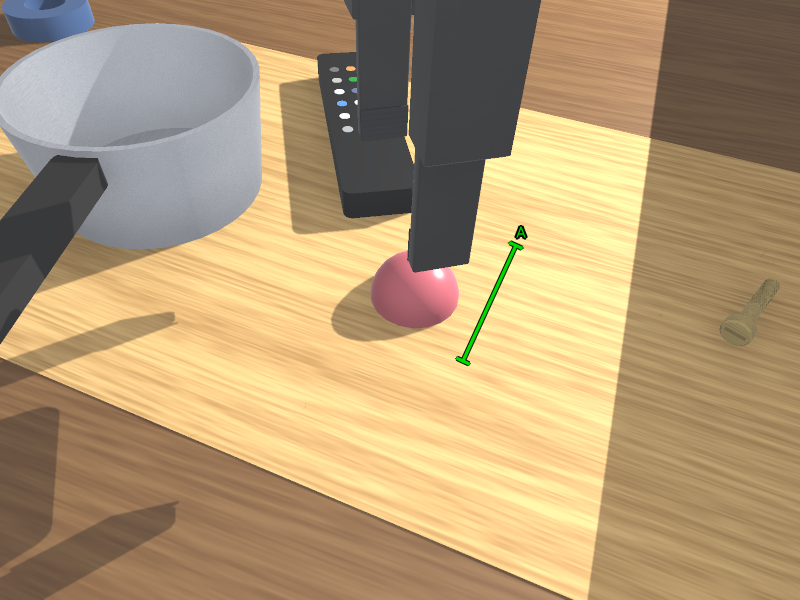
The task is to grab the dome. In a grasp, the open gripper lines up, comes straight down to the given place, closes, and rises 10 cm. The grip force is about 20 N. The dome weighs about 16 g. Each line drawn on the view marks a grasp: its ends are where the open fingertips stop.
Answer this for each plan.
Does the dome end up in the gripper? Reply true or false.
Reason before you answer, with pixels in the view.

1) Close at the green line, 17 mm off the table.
Open fingertips: (462, 361) and (515, 245)
Way in: clear.
Between the pads: nothing. They close 13 mm to the side of it.
Answer: false
